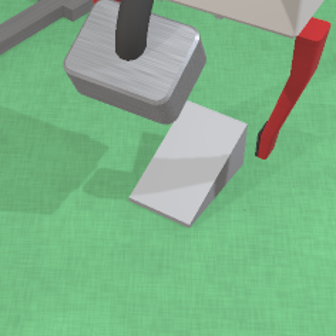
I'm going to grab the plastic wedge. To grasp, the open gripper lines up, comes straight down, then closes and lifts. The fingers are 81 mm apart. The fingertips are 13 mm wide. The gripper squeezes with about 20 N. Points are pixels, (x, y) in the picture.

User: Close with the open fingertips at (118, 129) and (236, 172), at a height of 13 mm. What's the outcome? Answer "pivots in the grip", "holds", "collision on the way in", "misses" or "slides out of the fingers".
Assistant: holds
